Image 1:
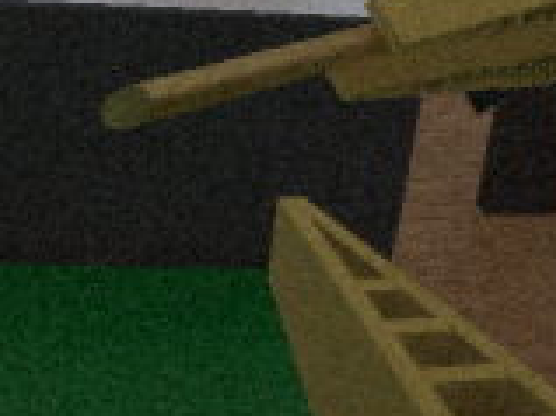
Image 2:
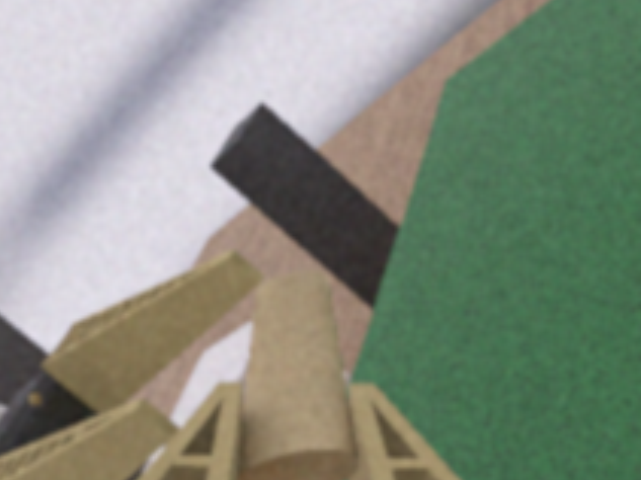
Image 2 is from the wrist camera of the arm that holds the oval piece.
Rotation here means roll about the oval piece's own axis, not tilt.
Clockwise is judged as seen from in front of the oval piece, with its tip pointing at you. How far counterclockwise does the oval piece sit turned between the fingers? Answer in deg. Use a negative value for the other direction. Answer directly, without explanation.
-15
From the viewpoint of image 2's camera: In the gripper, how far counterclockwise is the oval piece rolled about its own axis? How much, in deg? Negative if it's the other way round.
+15
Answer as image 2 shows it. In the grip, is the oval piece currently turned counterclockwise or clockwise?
Counterclockwise
